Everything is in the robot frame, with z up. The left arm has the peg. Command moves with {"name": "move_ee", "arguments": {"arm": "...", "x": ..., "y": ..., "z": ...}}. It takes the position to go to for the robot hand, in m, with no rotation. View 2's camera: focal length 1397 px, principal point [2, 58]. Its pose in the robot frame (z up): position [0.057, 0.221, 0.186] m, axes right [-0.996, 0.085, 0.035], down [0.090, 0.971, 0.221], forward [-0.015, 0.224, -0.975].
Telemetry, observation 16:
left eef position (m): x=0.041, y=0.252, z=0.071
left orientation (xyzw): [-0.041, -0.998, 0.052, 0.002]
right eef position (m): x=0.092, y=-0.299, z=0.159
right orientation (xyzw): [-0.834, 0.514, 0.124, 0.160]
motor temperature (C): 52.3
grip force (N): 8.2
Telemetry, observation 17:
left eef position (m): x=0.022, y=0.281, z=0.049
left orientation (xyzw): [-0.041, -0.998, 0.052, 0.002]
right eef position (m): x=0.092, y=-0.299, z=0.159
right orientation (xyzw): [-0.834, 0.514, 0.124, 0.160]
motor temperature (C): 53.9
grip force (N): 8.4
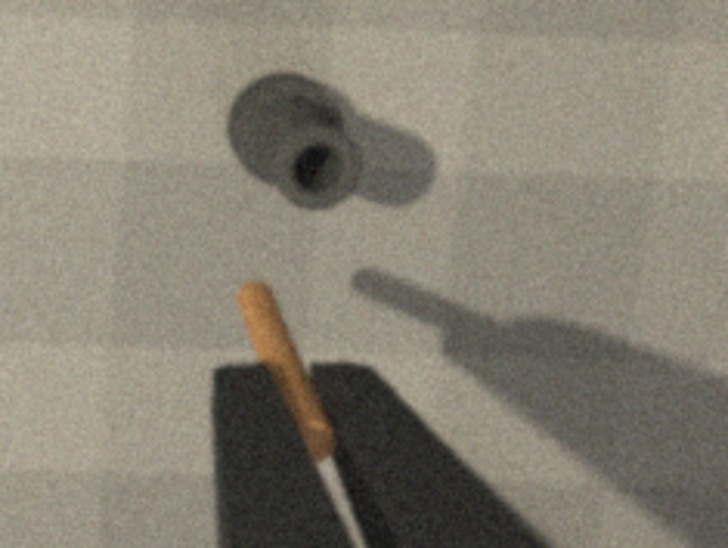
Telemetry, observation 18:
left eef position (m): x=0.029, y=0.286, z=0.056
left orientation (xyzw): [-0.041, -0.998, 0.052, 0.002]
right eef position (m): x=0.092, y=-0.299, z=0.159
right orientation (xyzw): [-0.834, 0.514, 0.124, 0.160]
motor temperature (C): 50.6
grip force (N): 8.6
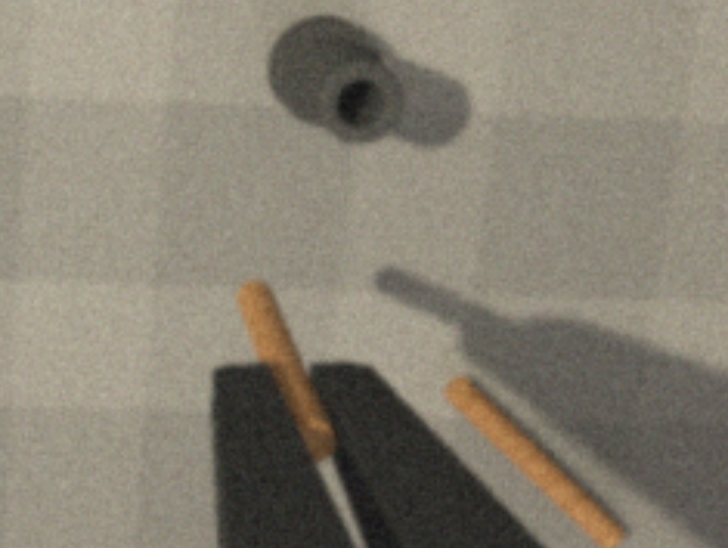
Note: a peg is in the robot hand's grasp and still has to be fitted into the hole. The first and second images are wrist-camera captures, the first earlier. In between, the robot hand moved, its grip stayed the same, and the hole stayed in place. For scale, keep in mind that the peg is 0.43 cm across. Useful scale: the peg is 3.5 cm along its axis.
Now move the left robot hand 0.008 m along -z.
{"name": "move_ee", "arguments": {"arm": "left", "x": 0.029, "y": 0.286, "z": 0.048}}
